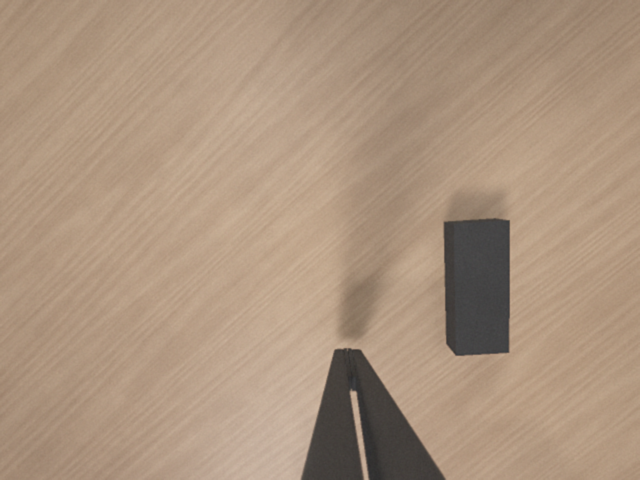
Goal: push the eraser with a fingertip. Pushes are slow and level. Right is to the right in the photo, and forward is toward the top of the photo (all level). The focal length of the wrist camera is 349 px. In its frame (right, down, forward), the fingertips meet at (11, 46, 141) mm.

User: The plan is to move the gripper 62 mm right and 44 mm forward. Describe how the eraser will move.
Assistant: It slides, and turns clockwise by about 30° (seen from above).
